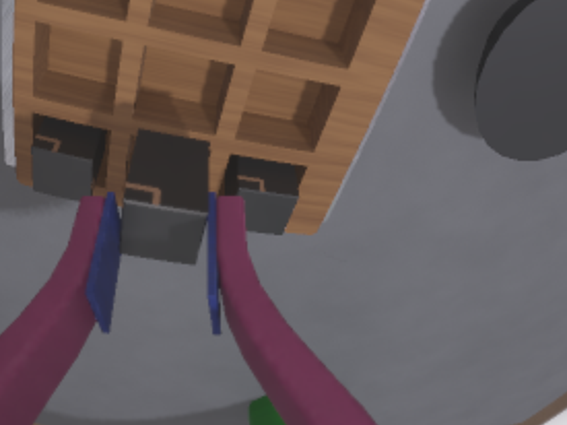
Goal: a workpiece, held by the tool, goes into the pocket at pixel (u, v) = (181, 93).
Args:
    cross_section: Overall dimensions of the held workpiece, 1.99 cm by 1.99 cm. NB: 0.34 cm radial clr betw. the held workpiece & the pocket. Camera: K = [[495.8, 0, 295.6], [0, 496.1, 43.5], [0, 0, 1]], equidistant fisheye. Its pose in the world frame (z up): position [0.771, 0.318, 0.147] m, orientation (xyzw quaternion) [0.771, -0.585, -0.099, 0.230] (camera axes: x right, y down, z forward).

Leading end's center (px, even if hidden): (169, 161)
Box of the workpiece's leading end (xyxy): [133, 128, 207, 190]
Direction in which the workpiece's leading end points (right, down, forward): [-0.13, -0.44, 0.89]
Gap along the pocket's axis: 16.7 mm
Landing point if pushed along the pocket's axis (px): (174, 125)
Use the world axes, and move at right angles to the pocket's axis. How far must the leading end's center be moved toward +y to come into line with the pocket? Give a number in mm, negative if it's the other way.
-0.1
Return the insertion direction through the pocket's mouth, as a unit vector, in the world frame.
[0.00, 0.00, -1.00]
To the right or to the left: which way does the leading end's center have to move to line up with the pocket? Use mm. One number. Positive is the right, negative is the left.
0.8
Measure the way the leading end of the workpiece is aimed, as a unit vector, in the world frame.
[-0.04, 0.00, -1.00]
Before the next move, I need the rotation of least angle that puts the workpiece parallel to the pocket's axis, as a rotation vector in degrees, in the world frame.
[0, -2, 0]
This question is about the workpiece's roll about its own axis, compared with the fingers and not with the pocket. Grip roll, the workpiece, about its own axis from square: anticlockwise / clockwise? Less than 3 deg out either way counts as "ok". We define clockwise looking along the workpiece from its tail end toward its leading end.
Clockwise
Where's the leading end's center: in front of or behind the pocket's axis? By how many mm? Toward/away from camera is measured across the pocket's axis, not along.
Behind, 12.4 mm
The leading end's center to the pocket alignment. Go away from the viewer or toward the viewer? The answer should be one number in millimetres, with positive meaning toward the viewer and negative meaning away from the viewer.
12.4
